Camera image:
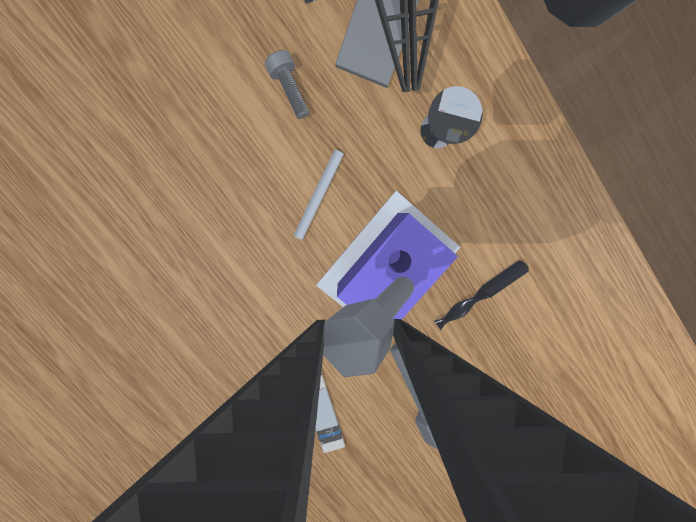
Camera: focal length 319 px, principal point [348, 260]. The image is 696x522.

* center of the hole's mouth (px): [399, 261]
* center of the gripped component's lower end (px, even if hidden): [403, 286]
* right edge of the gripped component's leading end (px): [412, 287]
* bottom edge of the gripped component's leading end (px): [403, 294]
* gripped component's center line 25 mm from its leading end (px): [393, 298]
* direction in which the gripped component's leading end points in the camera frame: [0.40, -0.20, 0.90]
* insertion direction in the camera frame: [-0.03, -0.15, 0.99]
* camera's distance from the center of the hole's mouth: 21.2 cm
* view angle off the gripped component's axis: 21°
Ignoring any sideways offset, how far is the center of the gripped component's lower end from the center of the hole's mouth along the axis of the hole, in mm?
Hard to tell when looking along the axis: roughly 2 to 25 mm. A side view would settle it.
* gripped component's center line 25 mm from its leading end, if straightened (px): [412, 296]
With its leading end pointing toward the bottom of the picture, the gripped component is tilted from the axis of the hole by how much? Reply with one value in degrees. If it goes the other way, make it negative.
-3
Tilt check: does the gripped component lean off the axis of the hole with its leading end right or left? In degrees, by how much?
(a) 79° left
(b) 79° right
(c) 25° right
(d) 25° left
c
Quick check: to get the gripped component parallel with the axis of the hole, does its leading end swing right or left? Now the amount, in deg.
25° left
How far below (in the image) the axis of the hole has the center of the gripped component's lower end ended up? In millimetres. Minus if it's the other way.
+13.9
